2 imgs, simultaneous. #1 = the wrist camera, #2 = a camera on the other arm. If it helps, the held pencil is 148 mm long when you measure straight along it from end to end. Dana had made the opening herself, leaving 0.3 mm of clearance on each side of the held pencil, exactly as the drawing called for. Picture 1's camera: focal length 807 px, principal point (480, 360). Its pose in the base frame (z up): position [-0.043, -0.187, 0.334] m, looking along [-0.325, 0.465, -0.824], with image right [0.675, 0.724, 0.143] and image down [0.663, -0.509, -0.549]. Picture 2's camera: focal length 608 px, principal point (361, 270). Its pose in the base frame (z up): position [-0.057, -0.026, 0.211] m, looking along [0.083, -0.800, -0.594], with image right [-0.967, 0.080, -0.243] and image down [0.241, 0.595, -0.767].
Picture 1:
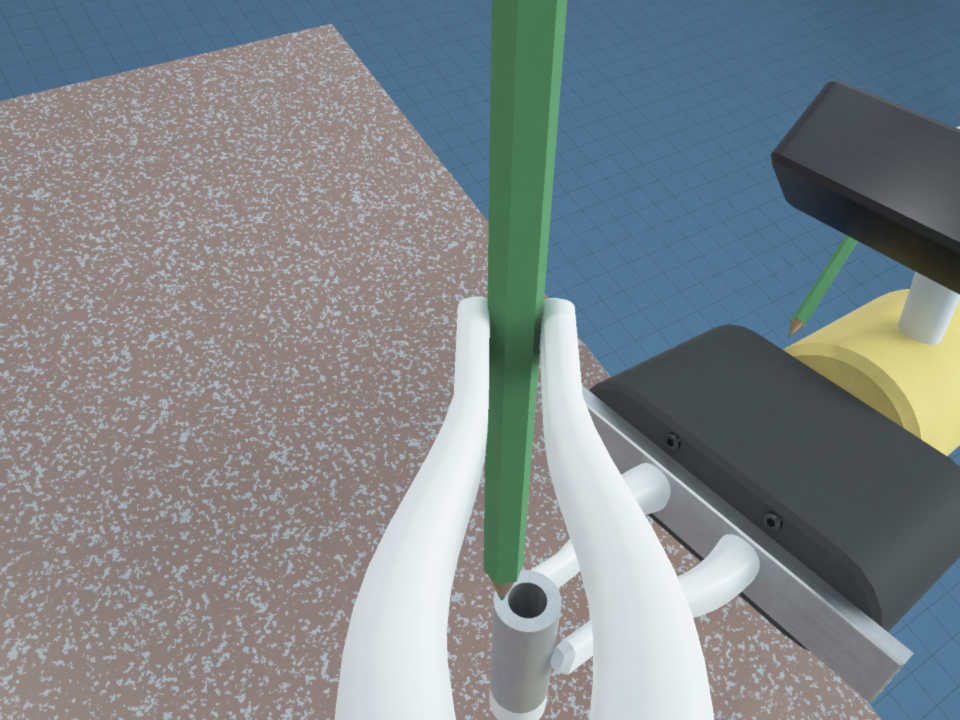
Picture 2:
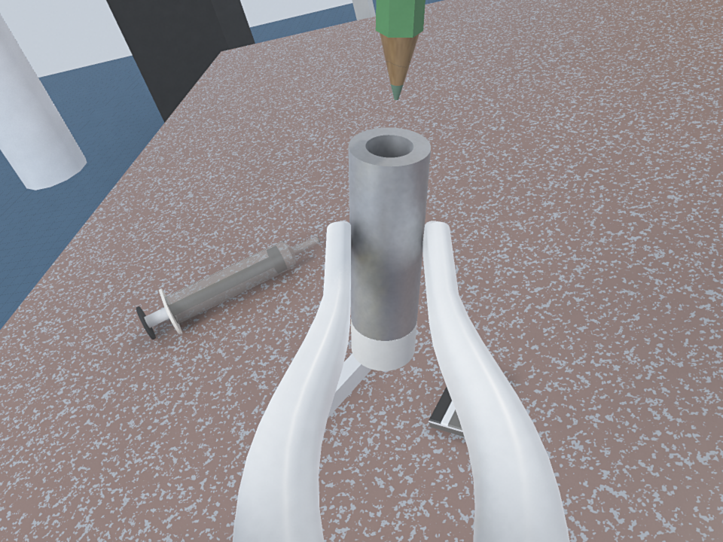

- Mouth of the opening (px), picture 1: (527, 600)
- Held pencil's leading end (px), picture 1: (501, 598)
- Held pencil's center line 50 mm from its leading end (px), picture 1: (509, 444)
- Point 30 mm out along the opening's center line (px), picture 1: (535, 520)
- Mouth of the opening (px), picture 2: (389, 145)
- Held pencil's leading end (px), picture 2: (396, 99)
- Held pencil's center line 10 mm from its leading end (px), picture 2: (398, 43)
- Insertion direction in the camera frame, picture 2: [0.00, 0.77, 0.63]
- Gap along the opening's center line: 5.9 mm
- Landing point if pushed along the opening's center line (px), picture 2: (395, 129)
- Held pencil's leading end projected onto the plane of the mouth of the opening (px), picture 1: (501, 612)
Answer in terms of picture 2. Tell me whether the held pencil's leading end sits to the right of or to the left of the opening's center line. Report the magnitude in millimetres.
Right, 0.9 mm
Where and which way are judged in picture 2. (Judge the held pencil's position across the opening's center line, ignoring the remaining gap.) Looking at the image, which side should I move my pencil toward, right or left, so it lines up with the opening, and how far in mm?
Left, 0.9 mm
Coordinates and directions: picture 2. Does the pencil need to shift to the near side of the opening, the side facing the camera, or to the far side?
near
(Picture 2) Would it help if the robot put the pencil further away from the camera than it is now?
No
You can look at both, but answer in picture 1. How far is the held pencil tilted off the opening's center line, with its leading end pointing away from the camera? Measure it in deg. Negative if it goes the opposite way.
0
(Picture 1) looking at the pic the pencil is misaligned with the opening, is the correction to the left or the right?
to the right
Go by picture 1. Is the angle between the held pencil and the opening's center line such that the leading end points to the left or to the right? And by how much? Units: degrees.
0°
